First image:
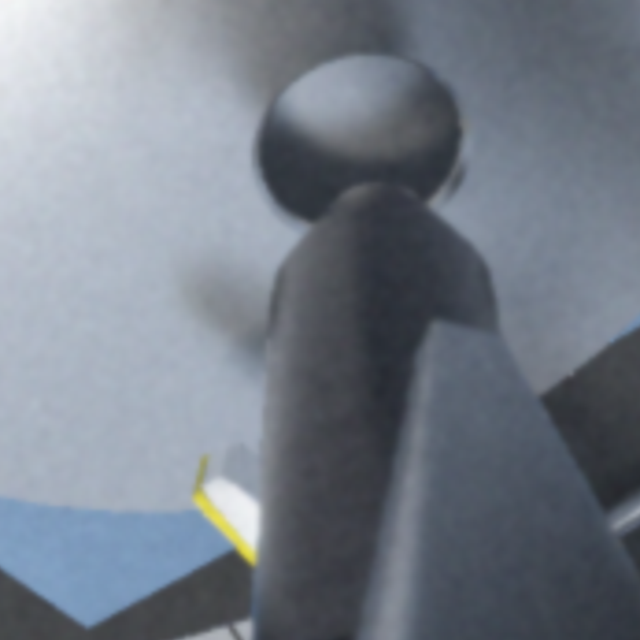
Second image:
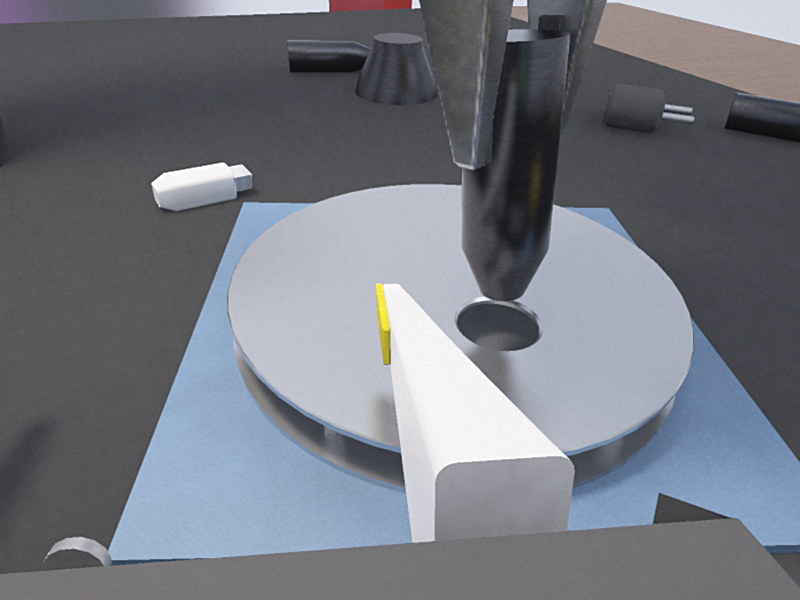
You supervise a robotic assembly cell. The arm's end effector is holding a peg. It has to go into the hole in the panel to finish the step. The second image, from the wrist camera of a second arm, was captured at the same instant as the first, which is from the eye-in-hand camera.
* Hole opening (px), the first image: (362, 155)
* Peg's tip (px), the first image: (378, 231)
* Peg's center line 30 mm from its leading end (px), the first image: (388, 418)
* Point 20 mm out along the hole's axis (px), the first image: (390, 261)
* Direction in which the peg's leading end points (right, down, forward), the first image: [-0.01, -0.65, 0.76]
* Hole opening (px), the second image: (498, 322)
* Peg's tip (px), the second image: (502, 290)
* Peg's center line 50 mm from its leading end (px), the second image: (512, 97)
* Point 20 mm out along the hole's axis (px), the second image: (509, 262)
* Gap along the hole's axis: 12 mm
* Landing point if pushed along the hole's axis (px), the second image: (495, 325)
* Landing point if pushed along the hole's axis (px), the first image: (362, 169)
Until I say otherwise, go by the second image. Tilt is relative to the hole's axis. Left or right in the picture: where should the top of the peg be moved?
Right
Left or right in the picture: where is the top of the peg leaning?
Left
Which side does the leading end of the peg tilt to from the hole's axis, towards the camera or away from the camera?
Towards
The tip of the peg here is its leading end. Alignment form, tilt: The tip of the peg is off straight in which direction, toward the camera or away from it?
The tip is off straight by 4° toward the camera.
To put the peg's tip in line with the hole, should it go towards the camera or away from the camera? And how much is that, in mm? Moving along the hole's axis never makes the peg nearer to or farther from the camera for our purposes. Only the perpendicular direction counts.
Away, 2 mm
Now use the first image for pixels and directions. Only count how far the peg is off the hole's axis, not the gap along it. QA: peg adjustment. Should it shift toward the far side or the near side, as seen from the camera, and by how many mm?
Near side, 2 mm
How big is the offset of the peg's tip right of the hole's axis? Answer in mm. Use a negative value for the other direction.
0
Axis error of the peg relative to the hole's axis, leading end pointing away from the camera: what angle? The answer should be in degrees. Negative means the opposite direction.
4
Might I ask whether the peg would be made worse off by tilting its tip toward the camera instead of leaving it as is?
No
